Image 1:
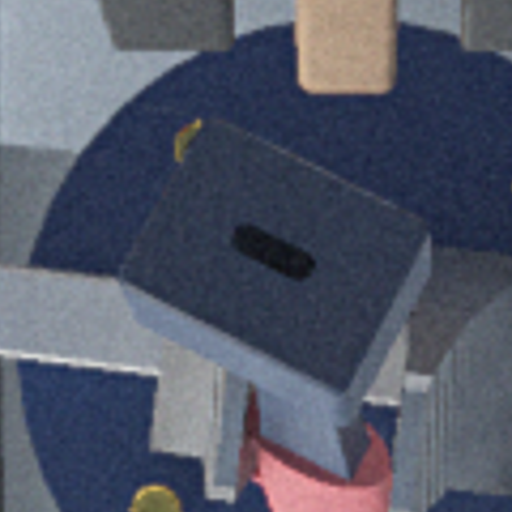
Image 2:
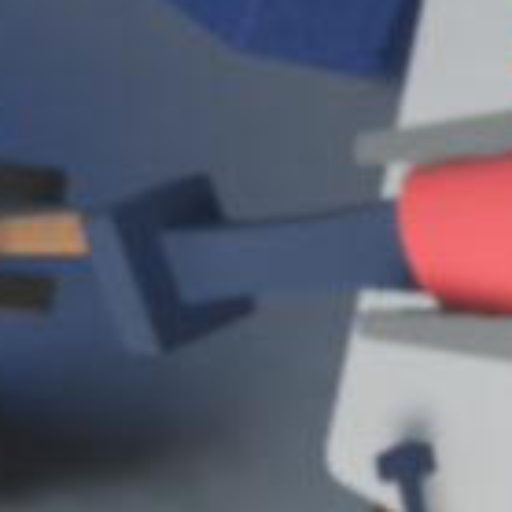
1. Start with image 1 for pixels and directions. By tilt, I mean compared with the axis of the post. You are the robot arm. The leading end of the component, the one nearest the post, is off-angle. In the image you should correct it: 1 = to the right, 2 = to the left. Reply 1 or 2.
1
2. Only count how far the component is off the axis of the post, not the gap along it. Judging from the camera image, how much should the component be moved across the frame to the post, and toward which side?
5 mm toward the right
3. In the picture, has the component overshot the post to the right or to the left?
It has overshot to the left.
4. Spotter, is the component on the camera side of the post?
Yes
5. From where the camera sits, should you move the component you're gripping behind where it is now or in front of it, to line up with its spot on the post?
Behind
